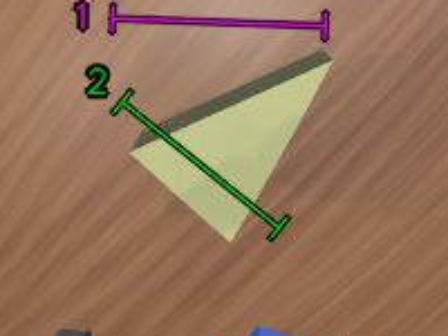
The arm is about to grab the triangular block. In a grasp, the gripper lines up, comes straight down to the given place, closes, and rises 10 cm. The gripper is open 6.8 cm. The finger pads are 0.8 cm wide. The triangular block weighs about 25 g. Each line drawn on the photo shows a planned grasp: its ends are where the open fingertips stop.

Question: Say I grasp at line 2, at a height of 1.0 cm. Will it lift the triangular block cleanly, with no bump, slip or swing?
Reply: Yes.
